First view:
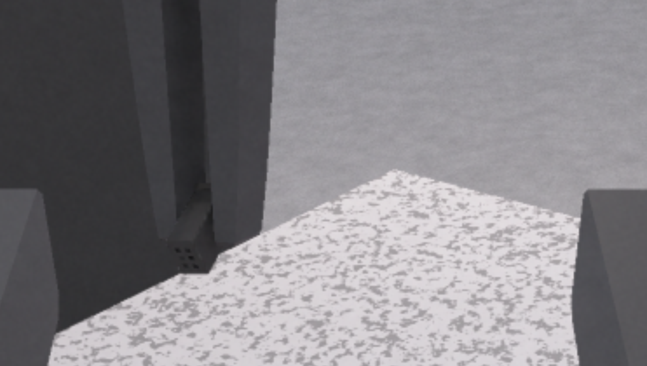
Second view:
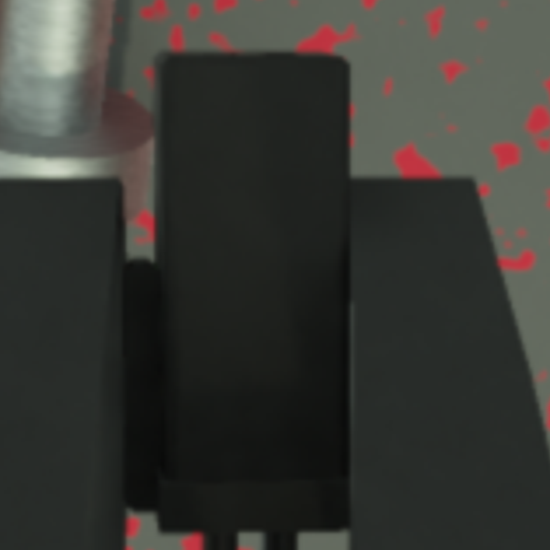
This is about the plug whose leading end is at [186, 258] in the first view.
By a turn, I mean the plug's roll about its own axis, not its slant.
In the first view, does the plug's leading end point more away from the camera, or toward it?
Toward
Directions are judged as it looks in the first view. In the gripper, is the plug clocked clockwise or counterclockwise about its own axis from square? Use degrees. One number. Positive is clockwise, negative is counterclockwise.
-5.2
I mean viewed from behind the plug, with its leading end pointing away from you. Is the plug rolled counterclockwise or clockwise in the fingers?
Clockwise
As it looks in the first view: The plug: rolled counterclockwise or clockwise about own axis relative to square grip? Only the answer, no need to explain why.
Counterclockwise
